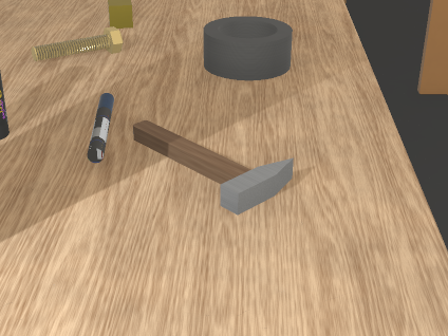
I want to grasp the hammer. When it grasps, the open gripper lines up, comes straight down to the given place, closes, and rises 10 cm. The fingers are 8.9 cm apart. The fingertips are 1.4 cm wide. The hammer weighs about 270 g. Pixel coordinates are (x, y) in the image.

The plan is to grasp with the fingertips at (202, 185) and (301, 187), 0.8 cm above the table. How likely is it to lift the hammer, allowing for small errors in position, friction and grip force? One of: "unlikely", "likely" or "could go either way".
likely
